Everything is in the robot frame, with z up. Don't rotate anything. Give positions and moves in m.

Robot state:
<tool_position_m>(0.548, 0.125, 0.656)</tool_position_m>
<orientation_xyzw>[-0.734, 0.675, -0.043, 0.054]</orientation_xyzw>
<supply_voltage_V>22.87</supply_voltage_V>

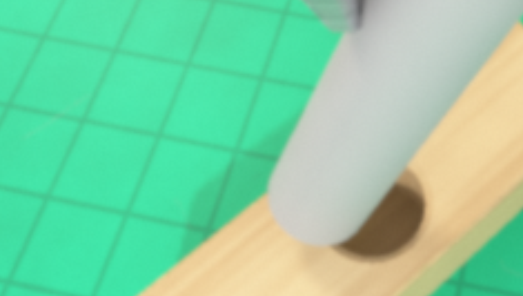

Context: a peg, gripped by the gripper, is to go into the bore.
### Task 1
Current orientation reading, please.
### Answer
[-0.734, 0.675, -0.043, 0.054]

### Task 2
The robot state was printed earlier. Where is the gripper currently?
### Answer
(0.548, 0.125, 0.656)
